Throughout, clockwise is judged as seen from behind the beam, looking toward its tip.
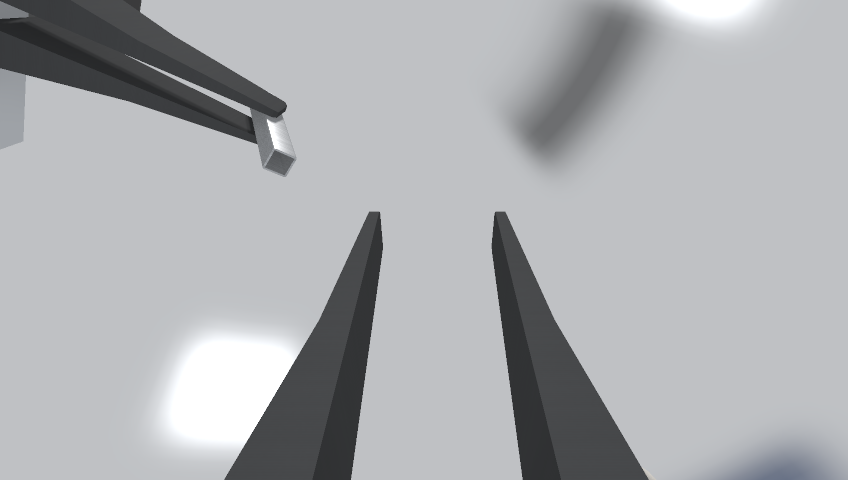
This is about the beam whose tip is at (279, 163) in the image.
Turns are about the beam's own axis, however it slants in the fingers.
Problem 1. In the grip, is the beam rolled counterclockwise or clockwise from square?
counterclockwise

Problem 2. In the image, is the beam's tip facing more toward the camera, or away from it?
toward
